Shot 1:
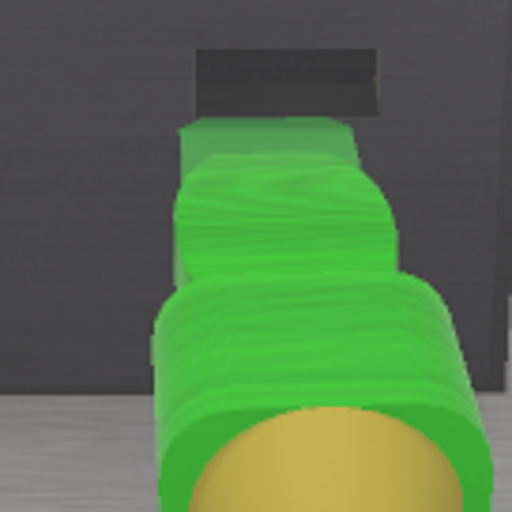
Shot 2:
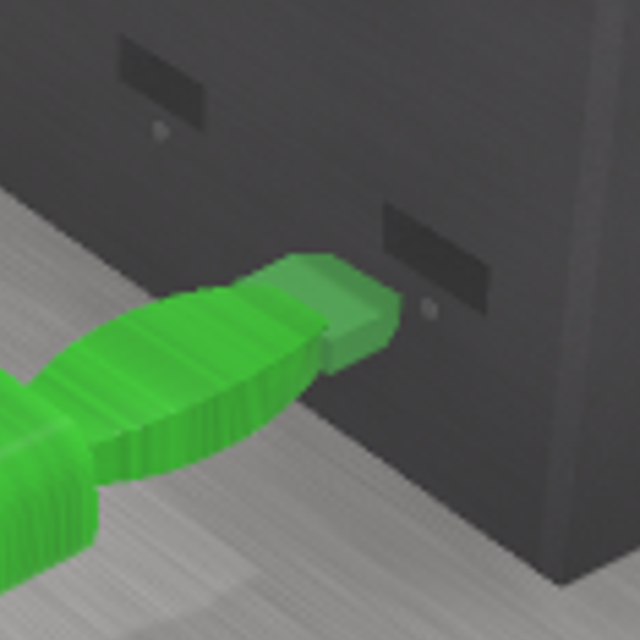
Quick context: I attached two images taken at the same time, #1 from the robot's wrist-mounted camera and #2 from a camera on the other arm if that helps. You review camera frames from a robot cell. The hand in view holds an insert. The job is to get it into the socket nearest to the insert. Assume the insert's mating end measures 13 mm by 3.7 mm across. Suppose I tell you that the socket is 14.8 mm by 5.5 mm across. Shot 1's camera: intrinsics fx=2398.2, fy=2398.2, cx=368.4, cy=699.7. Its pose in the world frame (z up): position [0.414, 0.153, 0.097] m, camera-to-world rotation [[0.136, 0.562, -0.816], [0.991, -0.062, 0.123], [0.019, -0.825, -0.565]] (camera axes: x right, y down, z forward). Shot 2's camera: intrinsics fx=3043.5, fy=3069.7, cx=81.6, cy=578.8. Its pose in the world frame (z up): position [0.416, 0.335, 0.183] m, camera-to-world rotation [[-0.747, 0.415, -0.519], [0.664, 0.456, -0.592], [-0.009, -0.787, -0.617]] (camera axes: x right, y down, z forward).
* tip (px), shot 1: (262, 135)
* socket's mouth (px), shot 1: (287, 83)
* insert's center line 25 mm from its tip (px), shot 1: (285, 271)
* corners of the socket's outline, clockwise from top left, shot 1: (193, 49), (381, 49), (380, 116), (194, 116)
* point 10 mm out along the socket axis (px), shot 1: (290, 129)
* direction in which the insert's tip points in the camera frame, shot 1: [-0.10, -0.57, 0.82]
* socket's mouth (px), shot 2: (434, 257)
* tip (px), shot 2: (364, 287)
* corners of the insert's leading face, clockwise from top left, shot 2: (329, 253), (401, 296), (400, 321), (328, 278)
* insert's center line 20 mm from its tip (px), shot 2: (204, 366)
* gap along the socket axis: 0.69 cm
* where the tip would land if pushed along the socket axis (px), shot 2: (419, 263)
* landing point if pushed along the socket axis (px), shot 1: (261, 103)
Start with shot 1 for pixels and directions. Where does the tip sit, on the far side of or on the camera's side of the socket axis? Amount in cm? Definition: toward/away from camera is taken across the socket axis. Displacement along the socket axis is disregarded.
0.16 cm to the far side
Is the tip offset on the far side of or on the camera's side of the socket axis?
far side
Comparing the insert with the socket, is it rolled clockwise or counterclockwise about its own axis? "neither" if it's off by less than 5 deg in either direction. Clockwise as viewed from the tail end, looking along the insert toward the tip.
neither
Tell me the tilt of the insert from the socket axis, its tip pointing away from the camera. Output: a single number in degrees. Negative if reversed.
0
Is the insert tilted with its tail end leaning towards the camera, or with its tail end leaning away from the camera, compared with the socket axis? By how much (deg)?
0 deg
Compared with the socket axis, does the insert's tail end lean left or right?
right
